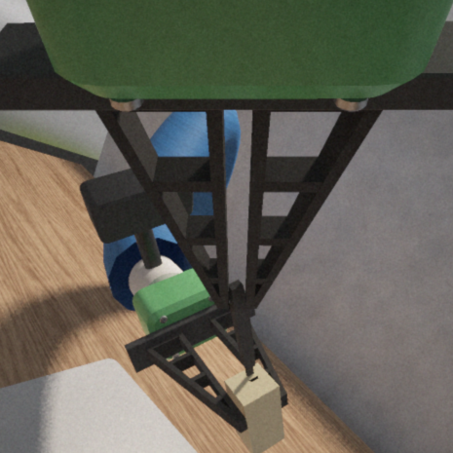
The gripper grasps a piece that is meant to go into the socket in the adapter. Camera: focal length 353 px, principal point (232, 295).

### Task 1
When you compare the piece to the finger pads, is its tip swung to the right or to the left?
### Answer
right
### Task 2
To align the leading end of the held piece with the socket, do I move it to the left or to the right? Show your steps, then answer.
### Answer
Tip at (250, 374), socket at (254, 379)
Gap along the axis ≈ 0.4 mm
Pushed straight in, it lands at (250, 374)
Its miss has a component of 2.7 px to the left
Scale that way ≈ 2.06 px/mm
Offset = 2.7 / 2.06 = 1.3 mm
=> right
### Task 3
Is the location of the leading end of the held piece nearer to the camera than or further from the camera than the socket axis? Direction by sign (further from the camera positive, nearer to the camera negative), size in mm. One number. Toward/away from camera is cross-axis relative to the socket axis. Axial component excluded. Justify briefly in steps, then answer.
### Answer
Tip at (250, 374), socket at (254, 379)
Gap along the axis ≈ 0.4 mm
Pushed straight in, it lands at (250, 374)
Its miss has a component of 4.8 px further from the camera
Scale that way ≈ 1.58 px/mm
Offset = 4.8 / 1.58 = 3.0 mm
=> 3.0
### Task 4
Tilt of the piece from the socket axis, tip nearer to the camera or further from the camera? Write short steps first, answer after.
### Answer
If it were straight, the piece would be seen about 42° from end-on
It's seen about 29° from end-on
Its rear end leans 42 - 29 = 13° nearer to the camera, so its tip points further from the camera
=> further
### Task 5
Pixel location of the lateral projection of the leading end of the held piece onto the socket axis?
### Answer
(254, 378)
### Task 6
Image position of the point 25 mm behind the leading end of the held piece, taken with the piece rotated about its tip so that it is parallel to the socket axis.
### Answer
(244, 336)
